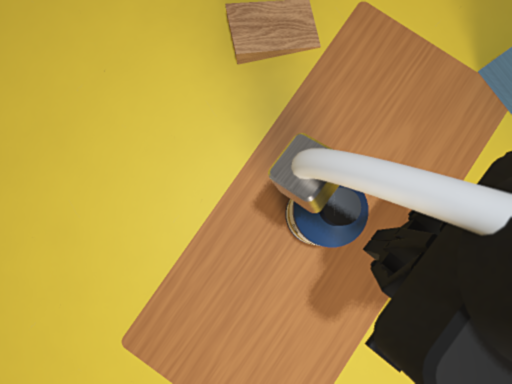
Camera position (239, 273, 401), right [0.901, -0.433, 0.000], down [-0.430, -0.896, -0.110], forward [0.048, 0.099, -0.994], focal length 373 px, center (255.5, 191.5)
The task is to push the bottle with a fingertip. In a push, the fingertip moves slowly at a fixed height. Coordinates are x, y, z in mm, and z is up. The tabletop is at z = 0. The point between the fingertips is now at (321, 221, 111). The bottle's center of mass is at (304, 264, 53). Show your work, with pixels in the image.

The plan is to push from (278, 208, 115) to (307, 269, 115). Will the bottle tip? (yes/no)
Center of mass: (323, 212)
Path: (340, 289) to (337, 199)
The push is 115 mm up, and the edge of the base is 31 mm past the center of mass.
Tipping takes table friction over about 0.3, and most tables have more.
Answer: yes
